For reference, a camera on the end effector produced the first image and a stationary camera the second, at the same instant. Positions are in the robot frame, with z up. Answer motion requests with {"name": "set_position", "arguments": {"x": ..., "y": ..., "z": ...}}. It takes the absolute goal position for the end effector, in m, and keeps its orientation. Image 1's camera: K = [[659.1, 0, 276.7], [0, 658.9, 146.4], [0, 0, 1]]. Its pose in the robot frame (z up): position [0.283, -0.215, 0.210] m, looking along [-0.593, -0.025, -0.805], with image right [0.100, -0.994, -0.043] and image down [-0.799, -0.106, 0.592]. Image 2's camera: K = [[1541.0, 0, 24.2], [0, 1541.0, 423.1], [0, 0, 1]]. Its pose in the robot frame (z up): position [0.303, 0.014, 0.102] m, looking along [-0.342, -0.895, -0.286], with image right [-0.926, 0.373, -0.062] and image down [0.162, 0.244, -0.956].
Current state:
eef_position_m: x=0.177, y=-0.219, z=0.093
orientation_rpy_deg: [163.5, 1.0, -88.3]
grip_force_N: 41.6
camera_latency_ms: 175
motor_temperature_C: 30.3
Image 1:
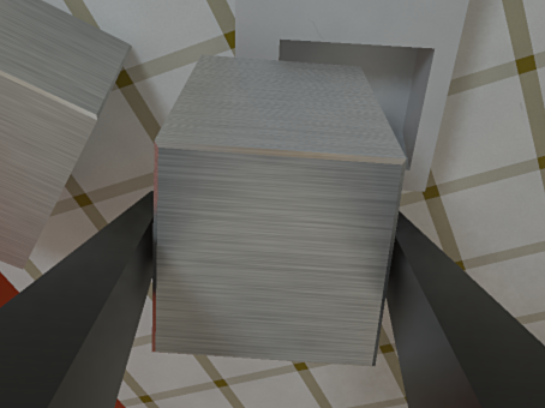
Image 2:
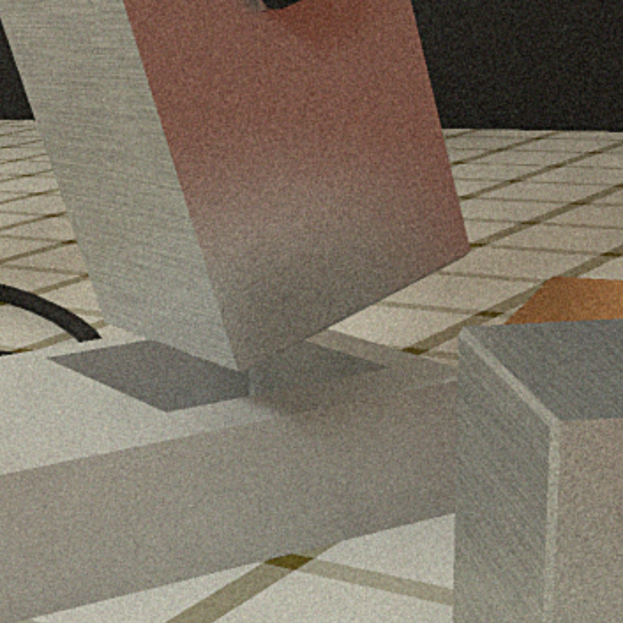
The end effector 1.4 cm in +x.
{"name": "set_position", "arguments": {"x": 0.191, "y": -0.219, "z": 0.093}}
